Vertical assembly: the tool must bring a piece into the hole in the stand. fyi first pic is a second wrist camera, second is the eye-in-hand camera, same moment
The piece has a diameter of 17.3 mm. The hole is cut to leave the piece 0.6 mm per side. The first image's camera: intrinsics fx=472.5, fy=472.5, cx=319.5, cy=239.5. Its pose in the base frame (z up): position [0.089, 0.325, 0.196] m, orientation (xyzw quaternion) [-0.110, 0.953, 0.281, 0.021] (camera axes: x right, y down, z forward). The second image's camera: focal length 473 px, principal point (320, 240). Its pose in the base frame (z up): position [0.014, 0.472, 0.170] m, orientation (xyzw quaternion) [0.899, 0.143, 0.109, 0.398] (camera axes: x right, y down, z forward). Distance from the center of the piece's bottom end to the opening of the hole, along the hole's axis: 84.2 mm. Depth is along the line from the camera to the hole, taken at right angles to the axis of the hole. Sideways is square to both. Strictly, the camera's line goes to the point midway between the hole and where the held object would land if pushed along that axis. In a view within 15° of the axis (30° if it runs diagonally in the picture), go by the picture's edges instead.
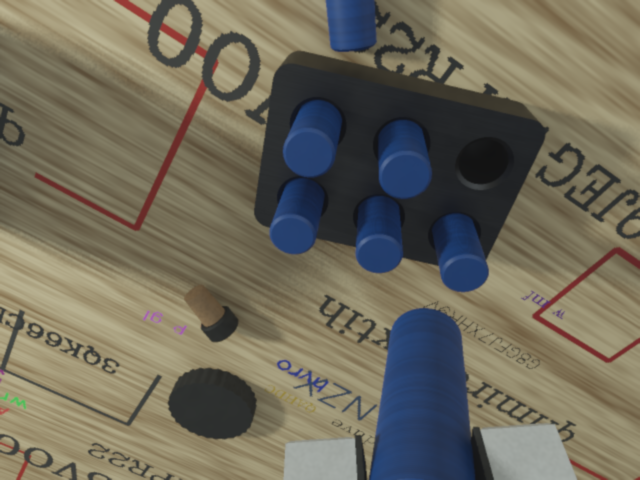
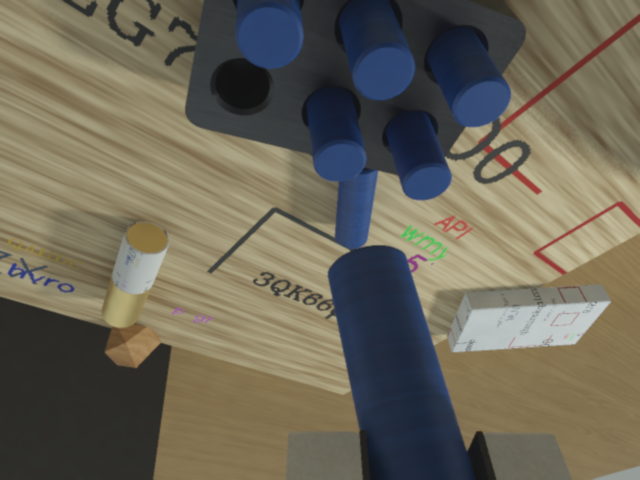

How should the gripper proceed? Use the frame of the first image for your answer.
Tilt the piece's rear end 3° to the right and 11° further from the camera, pivoting on its tip. Move the piece 30.1 mm to the right. Then push it straight in.
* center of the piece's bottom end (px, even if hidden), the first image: (425, 336)
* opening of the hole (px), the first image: (484, 164)
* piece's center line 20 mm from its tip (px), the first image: (424, 389)
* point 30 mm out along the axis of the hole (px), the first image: (501, 200)
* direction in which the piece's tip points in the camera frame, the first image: [0.22, -0.38, 0.90]
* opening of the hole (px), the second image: (242, 88)
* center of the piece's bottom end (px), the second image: (365, 263)
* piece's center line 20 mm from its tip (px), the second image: (389, 353)
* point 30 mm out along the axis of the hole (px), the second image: (240, 142)
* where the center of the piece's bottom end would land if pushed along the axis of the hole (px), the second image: (328, 65)
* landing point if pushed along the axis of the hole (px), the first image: (407, 187)
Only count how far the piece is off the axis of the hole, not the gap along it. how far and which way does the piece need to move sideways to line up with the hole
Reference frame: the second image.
29.3 mm left
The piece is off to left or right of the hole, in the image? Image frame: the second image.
Right
